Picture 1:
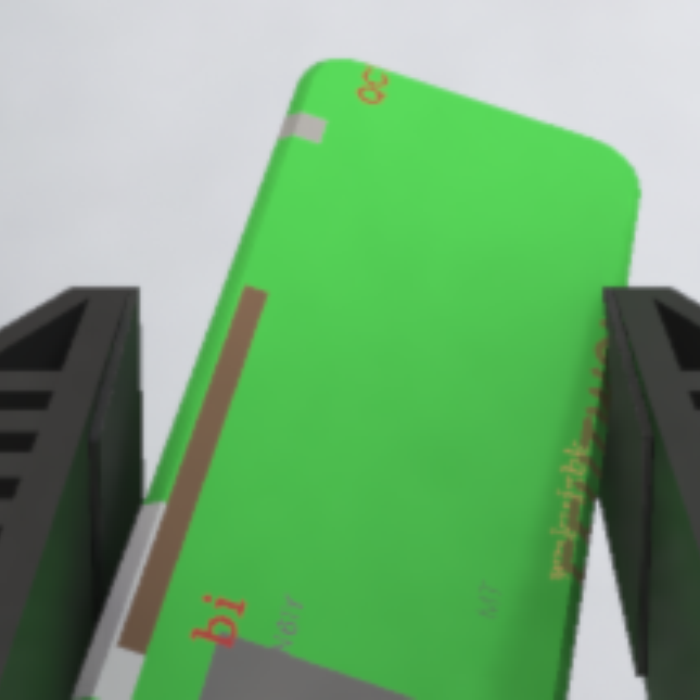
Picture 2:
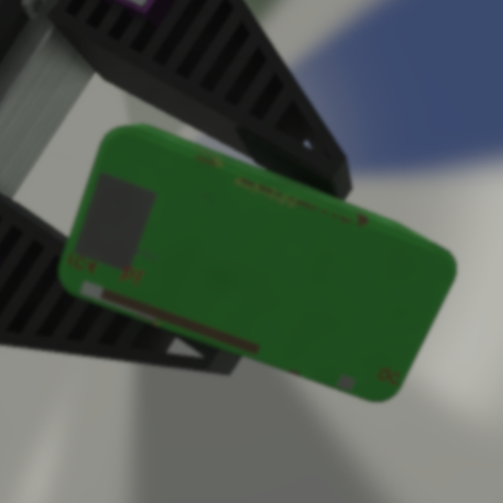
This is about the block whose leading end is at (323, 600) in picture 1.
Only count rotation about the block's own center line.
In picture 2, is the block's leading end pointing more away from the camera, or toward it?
Toward
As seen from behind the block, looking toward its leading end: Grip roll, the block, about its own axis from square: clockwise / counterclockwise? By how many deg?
Clockwise, 13 degrees
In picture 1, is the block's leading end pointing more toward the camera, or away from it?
Away
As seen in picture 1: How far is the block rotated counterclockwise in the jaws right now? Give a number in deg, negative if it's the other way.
-13
